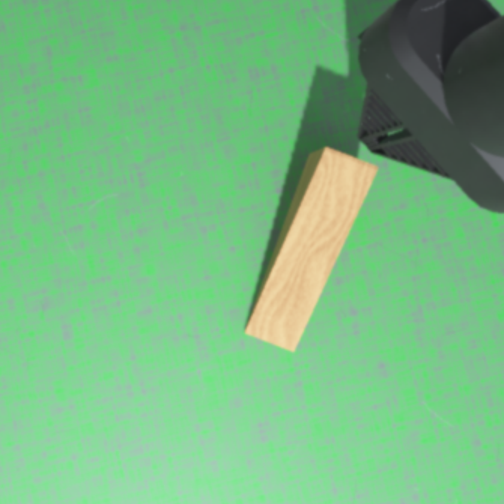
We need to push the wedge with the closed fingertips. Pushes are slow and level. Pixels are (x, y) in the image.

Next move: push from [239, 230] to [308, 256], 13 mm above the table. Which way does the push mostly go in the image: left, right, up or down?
right

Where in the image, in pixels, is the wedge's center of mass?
[315, 225]

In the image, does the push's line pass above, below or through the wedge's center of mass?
Below it

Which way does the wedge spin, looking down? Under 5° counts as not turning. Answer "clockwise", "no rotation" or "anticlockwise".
anticlockwise
